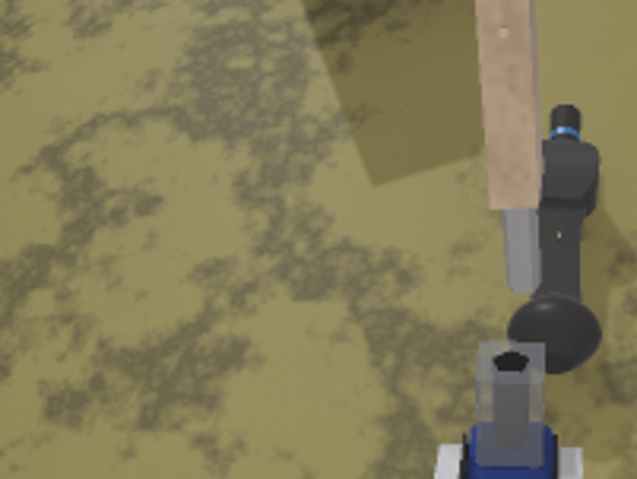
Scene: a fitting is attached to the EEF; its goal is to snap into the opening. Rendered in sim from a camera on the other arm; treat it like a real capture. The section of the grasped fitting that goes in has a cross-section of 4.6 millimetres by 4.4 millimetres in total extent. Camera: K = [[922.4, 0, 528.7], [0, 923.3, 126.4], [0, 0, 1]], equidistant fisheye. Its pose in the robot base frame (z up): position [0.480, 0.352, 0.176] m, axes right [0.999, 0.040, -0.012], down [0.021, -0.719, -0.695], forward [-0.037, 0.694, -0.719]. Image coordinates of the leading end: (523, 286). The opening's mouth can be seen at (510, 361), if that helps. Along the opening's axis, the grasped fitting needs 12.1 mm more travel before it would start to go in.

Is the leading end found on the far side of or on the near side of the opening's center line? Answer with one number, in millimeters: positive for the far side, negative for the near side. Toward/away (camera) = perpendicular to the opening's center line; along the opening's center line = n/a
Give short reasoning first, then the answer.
Leading end at (523, 286), opening at (510, 361)
Gap along the axis ≈ 12.1 mm
Pushed straight in, it lands at (522, 359)
Its miss has a component of 2.0 px to the far side
Scale that way ≈ 4.31 px/mm
Offset = 2.0 / 4.31 = 0.5 mm
Answer: 0.5
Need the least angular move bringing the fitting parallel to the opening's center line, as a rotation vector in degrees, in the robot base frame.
[-1, 3, -1]
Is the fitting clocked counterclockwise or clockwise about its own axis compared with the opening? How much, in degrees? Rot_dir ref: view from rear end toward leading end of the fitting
Can't tell exactly from this view: probably between 13° clockwise and 24° counterclockwise. A closer look or another angle would help.
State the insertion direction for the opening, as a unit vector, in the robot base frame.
[-0.01, -0.40, -0.92]
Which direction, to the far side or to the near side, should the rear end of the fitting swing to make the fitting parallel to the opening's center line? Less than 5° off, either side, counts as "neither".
neither
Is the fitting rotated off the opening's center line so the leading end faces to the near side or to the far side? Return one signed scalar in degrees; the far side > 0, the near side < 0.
1
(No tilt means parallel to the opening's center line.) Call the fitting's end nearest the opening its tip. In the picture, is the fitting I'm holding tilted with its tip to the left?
No
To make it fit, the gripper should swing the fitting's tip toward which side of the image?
Left
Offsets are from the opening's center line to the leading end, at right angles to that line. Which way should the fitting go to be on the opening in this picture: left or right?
left
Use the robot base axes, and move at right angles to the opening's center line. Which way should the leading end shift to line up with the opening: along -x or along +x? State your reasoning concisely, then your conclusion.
Move right ≈ -1.6 mm, along [1.00, 0.04, -0.02]
Move to the far side ≈ -0.5 mm, along [-0.05, 0.91, -0.40]
x: -1.6 × 1.0 + -0.5 × -0.05 = -1.6 mm
Answer: -x
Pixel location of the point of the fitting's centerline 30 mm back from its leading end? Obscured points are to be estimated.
(510, 70)
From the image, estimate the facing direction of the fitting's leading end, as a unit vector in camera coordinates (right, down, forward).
[0.05, 0.92, 0.40]
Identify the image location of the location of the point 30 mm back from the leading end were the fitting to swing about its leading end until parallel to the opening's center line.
(525, 68)
